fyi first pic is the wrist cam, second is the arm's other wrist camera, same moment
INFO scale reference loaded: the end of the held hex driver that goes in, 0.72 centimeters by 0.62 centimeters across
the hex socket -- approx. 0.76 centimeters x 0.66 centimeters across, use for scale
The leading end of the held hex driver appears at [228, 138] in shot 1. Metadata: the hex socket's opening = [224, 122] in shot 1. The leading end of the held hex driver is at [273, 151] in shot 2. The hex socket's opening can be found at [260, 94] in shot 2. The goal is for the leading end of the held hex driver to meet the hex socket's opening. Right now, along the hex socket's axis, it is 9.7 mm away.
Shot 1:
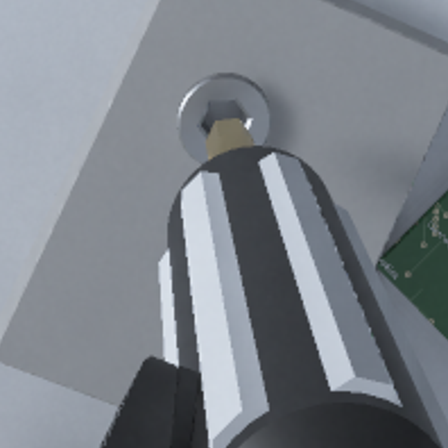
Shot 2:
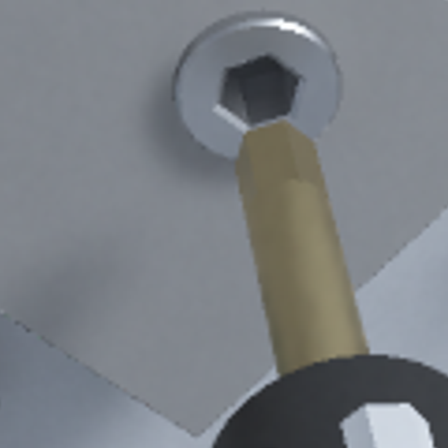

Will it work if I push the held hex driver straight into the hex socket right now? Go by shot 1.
Yes. It's lined up and straight, so push it straight in.
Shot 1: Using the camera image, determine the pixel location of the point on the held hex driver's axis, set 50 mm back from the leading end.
[256, 248]
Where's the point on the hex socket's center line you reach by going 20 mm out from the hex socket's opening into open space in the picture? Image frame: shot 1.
[233, 157]
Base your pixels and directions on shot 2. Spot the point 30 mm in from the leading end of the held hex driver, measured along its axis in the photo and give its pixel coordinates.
[323, 361]
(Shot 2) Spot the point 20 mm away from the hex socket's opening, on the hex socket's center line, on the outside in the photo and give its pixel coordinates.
[288, 218]
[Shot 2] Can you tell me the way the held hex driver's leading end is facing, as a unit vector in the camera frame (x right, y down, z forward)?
[-0.26, -0.50, 0.83]
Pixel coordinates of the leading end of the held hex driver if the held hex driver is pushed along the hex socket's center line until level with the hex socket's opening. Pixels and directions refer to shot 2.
[260, 94]
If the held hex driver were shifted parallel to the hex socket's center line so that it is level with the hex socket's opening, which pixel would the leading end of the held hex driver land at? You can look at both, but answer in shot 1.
[224, 122]
